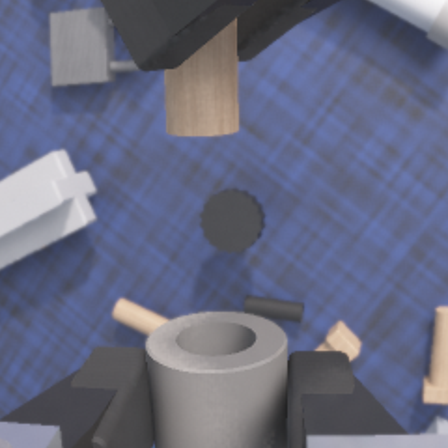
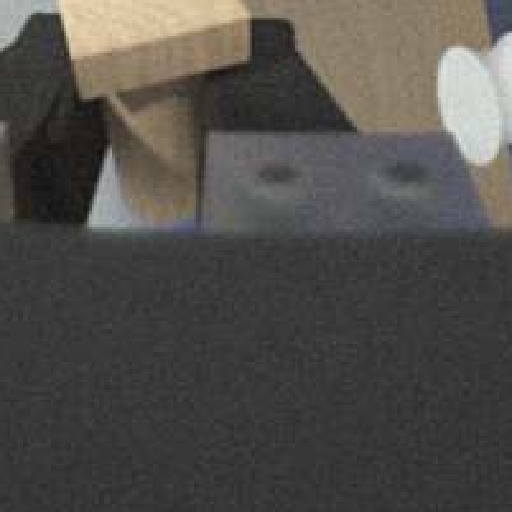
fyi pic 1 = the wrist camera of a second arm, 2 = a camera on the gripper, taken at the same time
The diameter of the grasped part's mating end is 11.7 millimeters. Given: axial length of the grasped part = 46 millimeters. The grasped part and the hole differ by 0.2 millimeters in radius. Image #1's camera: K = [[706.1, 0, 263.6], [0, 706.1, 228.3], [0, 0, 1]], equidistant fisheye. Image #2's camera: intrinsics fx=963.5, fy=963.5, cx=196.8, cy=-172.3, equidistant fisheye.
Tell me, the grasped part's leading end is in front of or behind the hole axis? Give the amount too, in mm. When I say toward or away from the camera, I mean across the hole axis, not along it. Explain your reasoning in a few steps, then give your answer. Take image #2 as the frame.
Image #2: tip at (165, 184), hole at (85, 318)
Image #1: tip at (202, 130), hole at (216, 338)
Let g be the gap along the axis, d the offset away from image #2's camera, and s the offset to the right in image #2
s ≈ 15.3 mm
In image #2 it looks 12.6 mm out along the axis: 0.32 g + 0.93 d - 0.15 s = 12.6
In image #1 it looks 33.1 mm out along the axis: 0.91 g + 0.13 d + 0.4 s = 33.1
Solving: g = 28.8 mm, d = 6.1 mm
Answer: behind, 6.1 mm
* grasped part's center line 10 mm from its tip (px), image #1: (201, 69)
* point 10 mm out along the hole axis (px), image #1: (213, 275)
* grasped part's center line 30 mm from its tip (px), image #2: (150, 59)
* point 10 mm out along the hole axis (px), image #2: (77, 298)
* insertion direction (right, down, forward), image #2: [0.02, 0.73, 0.69]
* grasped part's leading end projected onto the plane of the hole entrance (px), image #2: (174, 262)
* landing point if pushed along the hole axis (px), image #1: (209, 298)
